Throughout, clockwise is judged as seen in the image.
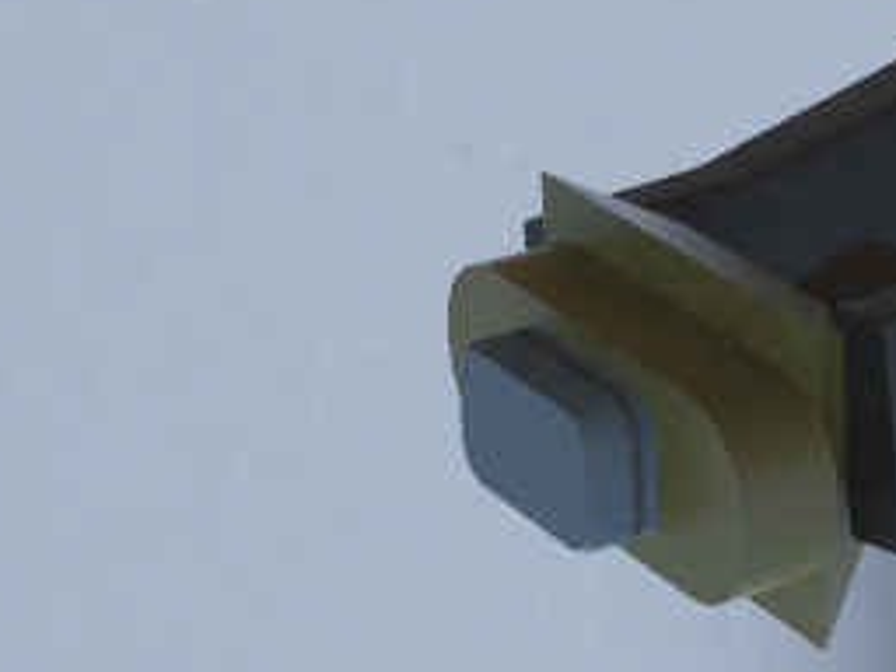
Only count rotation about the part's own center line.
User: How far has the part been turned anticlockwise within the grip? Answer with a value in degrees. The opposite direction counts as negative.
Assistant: -8.3
